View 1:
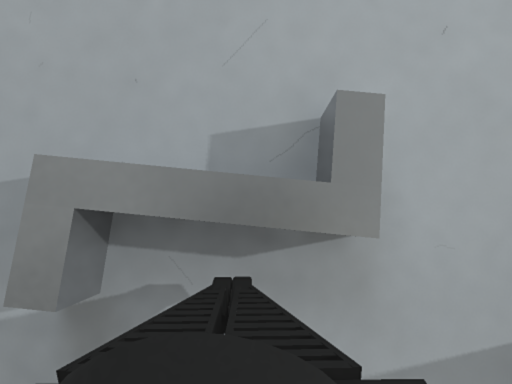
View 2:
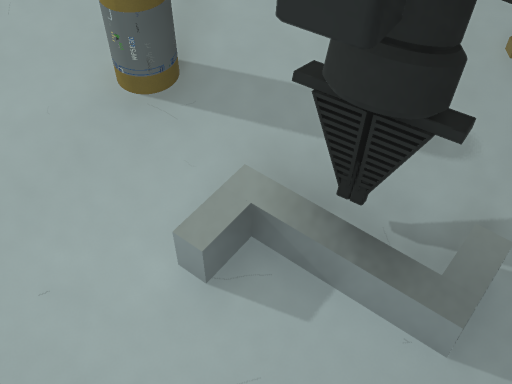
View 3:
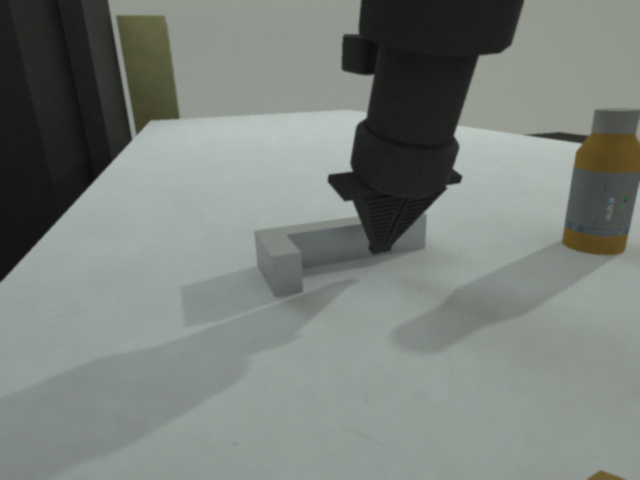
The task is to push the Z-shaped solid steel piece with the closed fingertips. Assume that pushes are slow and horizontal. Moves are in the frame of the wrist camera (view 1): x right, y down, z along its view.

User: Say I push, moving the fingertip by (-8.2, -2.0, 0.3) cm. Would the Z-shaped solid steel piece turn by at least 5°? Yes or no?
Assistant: Yes

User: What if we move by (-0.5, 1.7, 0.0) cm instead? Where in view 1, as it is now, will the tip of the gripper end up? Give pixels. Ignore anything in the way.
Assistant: (219, 325)

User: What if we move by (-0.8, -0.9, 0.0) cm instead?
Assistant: (212, 263)

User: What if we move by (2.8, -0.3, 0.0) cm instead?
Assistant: (301, 278)
